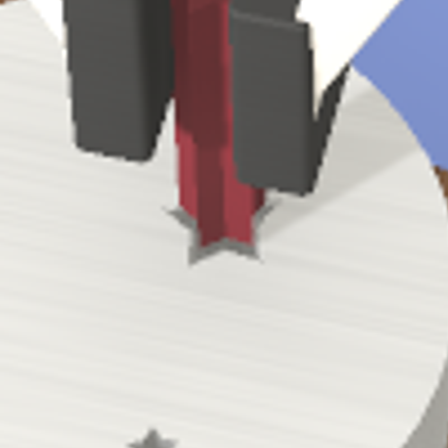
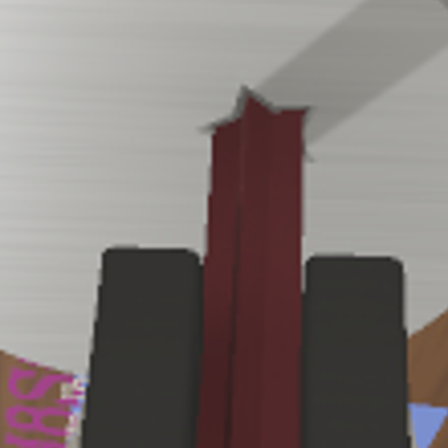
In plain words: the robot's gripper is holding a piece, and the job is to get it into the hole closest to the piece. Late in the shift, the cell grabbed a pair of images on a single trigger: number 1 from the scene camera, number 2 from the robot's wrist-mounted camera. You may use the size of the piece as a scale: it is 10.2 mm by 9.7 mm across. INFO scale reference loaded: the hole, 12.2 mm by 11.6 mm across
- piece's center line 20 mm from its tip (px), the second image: (257, 276)
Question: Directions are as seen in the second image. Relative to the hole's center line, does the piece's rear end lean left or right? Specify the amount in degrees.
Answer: 0°
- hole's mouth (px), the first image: (223, 219)
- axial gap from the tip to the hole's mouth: 0.2 mm
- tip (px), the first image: (224, 215)
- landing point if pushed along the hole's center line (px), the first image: (224, 216)
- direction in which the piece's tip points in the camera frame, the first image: [0.04, 0.49, 0.87]
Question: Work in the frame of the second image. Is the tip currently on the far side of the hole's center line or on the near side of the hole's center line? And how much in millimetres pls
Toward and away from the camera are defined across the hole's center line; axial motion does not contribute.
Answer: near side, 0.5 mm
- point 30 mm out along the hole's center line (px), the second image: (253, 360)
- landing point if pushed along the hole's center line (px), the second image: (263, 128)
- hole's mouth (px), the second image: (262, 132)
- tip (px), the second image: (262, 129)
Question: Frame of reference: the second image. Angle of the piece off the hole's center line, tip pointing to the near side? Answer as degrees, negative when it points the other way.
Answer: 0
